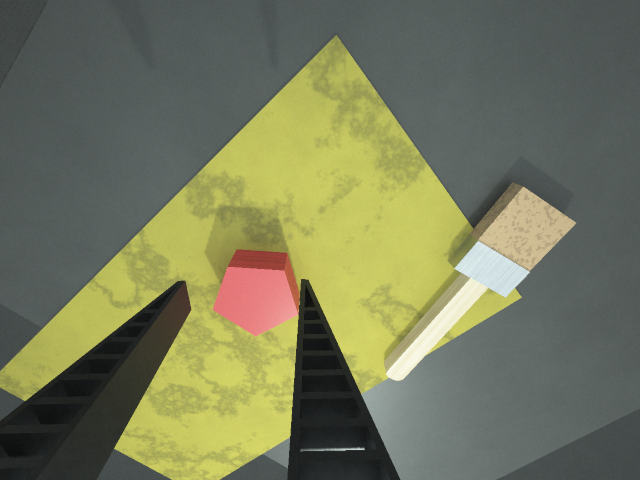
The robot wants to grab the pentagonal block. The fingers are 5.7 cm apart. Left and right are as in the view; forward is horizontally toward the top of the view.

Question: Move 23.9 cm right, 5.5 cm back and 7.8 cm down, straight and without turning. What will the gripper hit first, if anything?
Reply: The paintbrush

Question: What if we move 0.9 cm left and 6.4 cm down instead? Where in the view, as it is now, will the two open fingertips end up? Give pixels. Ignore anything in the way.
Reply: (209, 242) and (291, 241)

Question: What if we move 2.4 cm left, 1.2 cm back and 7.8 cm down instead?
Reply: (197, 250) and (273, 249)
